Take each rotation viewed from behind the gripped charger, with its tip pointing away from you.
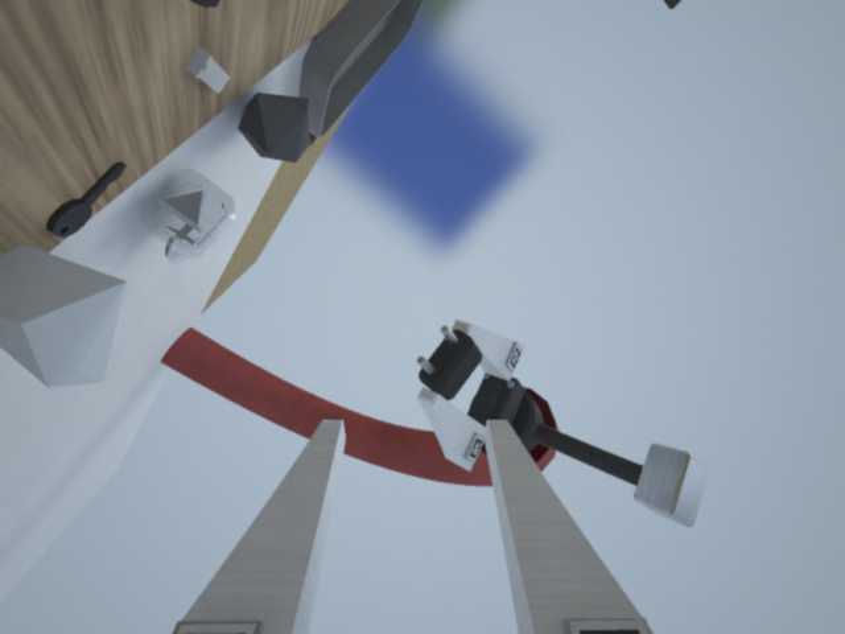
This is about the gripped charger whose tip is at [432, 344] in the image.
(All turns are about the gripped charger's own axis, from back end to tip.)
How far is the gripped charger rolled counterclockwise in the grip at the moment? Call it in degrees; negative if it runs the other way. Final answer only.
+12
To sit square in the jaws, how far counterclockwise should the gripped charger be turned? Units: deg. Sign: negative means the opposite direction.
-12
